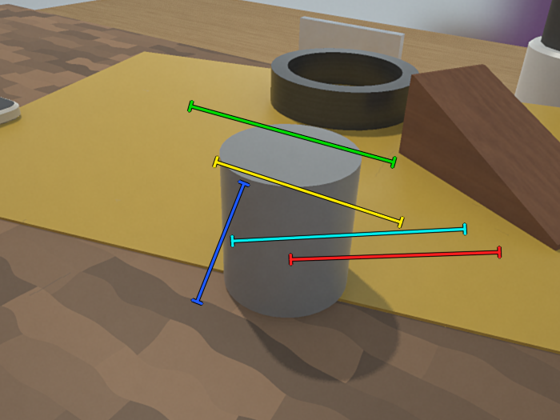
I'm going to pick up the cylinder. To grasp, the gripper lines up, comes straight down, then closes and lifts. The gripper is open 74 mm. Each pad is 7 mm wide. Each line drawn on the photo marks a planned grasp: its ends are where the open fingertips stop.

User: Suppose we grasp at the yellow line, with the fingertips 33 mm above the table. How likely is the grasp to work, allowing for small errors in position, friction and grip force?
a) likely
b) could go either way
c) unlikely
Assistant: a
